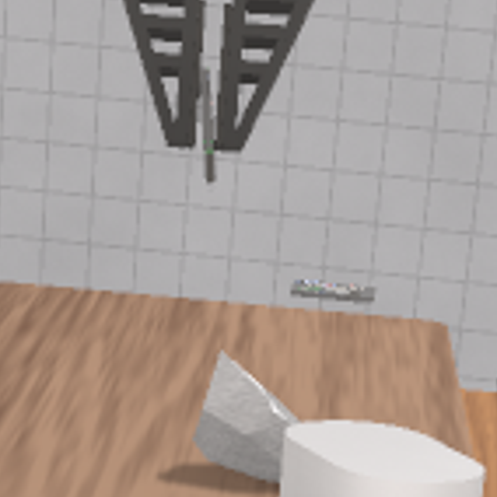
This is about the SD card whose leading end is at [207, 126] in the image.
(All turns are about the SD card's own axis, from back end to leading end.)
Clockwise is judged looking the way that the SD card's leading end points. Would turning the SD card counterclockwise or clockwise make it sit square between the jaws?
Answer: Counterclockwise
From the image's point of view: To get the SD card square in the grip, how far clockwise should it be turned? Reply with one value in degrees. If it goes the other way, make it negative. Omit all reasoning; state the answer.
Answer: 8.2
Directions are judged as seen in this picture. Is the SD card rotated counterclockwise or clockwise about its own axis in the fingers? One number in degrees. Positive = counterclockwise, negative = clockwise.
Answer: 8.2
